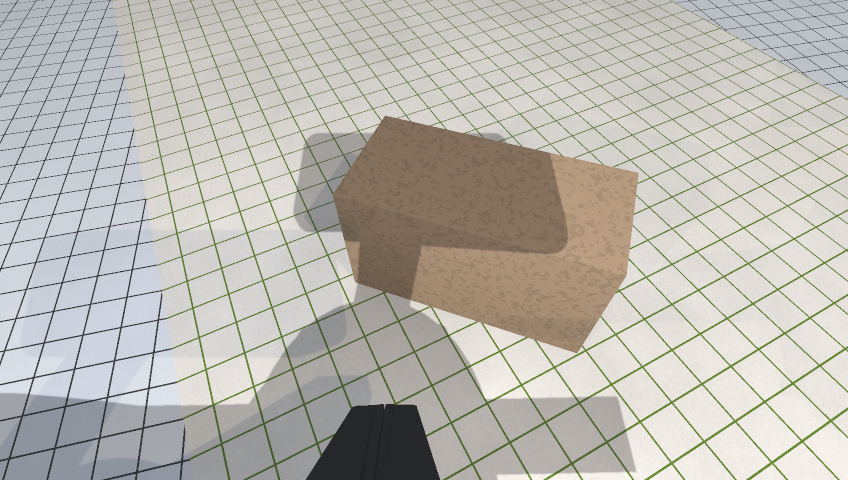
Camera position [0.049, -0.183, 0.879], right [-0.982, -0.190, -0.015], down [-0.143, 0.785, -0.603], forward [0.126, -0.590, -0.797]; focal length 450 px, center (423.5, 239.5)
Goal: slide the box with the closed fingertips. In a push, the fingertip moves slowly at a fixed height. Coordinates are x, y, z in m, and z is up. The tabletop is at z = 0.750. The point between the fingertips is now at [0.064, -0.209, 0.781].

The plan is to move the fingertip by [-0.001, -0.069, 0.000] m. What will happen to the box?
It slides, and turns clockwise by about 35° (seen from above).

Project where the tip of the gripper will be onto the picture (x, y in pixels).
[443, 183]

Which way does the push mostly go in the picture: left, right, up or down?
up

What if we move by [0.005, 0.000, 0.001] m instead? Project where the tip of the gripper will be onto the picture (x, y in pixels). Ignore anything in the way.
[360, 406]

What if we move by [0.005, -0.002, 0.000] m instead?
[365, 398]
